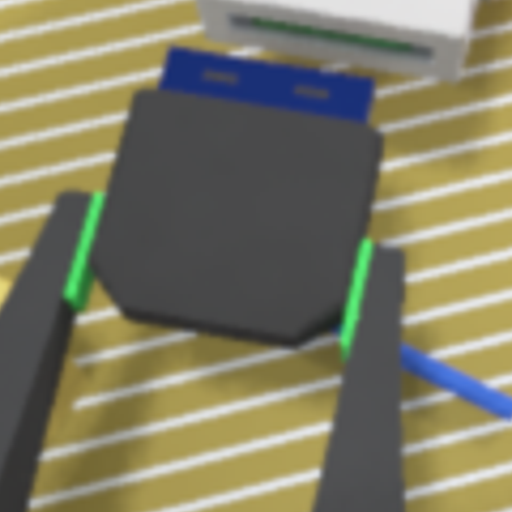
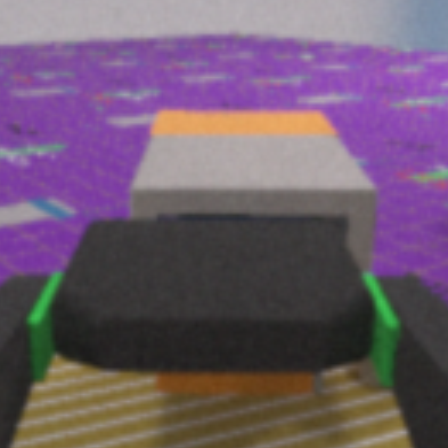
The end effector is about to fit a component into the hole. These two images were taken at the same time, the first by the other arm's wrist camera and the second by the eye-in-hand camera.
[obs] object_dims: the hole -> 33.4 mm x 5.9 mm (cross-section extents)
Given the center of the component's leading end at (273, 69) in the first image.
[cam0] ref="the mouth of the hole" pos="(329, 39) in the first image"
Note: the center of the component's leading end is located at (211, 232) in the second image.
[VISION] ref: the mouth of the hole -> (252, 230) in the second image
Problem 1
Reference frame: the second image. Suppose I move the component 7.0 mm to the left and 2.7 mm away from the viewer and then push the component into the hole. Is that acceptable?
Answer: No. That move goes the wrong way. Move the component 7.0 mm to the right and 2.7 mm away from the viewer. Then slide it straight in.
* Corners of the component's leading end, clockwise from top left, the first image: (169, 43), (375, 77), (376, 93), (174, 60)
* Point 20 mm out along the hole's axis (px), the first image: (303, 150)
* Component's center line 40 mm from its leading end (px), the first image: (214, 305)
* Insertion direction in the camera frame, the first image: [0.18, -0.91, 0.36]
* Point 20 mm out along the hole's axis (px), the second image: (258, 270)
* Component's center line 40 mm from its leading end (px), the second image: (212, 333)
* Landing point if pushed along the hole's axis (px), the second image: (211, 218)
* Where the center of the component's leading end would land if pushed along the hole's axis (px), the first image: (284, 24)

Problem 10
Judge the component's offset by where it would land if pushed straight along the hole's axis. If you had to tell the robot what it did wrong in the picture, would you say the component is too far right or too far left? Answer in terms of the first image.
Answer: I'd say it's too far left.

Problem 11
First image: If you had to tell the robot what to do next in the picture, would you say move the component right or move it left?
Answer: I'd say move it right.
